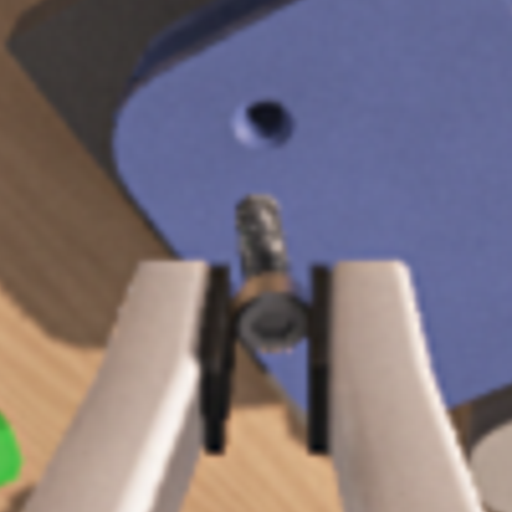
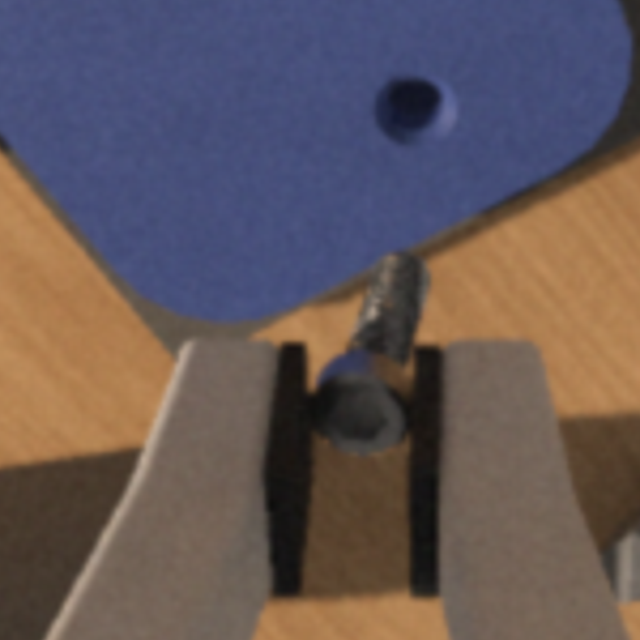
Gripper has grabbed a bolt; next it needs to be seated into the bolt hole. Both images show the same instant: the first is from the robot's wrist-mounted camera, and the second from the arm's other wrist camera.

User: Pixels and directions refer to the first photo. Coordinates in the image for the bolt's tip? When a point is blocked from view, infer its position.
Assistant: [256, 211]
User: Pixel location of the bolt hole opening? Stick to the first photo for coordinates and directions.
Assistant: [263, 124]
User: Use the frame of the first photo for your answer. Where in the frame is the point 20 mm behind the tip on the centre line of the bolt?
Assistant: [270, 304]
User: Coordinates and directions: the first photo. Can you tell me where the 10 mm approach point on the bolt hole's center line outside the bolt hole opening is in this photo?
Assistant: [258, 158]
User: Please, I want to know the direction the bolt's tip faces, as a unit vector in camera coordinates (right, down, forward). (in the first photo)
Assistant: [-0.08, -0.64, 0.76]
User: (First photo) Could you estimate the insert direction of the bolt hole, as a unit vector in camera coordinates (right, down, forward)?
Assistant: [0.08, -0.63, 0.77]
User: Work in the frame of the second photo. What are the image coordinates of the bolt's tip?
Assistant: [402, 274]
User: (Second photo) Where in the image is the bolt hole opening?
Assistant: [415, 110]
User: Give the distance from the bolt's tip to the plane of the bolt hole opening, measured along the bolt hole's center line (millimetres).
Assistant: 28.2 mm
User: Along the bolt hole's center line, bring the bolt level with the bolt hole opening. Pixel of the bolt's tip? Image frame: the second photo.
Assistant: [404, 134]
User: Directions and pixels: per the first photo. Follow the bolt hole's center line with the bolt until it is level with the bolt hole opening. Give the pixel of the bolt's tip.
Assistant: [271, 107]
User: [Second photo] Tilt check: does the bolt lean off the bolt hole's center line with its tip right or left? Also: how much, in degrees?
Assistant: right, 9°
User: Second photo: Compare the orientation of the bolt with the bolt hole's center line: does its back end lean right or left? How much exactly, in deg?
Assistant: left, 9°
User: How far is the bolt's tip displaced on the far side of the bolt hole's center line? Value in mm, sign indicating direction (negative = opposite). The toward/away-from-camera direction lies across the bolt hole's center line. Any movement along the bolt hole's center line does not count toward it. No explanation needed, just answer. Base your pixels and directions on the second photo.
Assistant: 2.9
